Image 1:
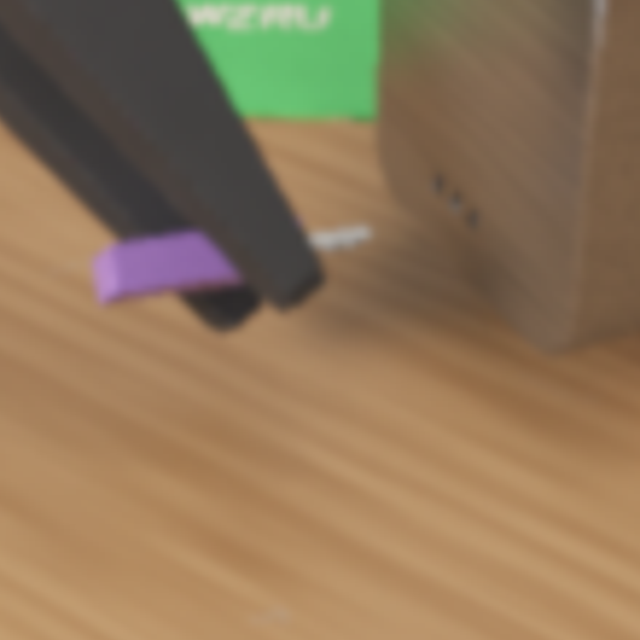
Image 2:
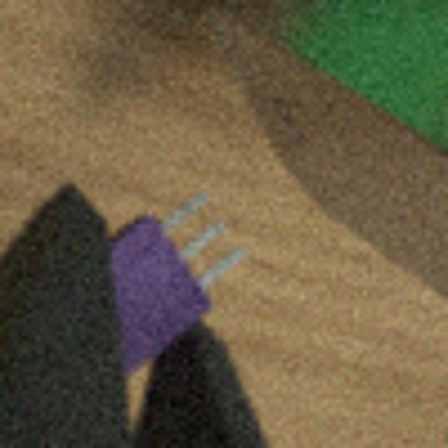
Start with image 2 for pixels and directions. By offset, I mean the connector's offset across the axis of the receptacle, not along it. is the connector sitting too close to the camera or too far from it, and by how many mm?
too far from the camera, 2.0 mm
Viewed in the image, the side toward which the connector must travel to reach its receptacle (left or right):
Left
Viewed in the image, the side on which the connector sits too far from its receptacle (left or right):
Right
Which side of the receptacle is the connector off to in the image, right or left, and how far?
Right, 2.6 mm
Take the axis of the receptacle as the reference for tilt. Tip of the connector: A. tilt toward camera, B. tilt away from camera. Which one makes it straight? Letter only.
A
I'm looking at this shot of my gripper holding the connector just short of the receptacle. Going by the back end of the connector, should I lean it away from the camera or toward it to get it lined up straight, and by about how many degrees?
Away from the camera, 9°
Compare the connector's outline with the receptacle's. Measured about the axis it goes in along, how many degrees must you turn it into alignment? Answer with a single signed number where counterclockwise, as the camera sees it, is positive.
-40 degrees
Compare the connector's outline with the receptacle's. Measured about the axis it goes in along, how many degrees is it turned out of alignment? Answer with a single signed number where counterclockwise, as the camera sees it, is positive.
+40 degrees
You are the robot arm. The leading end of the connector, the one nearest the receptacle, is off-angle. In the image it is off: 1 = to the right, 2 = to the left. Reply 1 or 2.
1
